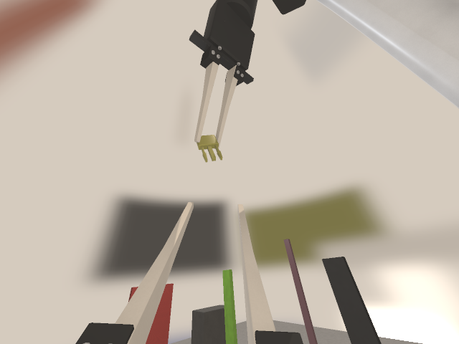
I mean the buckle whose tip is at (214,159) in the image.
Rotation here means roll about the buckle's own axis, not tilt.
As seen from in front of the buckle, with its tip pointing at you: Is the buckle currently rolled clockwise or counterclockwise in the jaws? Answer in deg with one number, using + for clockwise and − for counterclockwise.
-30

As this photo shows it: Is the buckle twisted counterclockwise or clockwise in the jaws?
counterclockwise

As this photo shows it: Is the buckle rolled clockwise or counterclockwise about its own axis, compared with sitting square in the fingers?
counterclockwise

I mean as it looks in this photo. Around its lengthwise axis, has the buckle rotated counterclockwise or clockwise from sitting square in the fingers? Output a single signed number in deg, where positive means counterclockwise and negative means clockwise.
+30
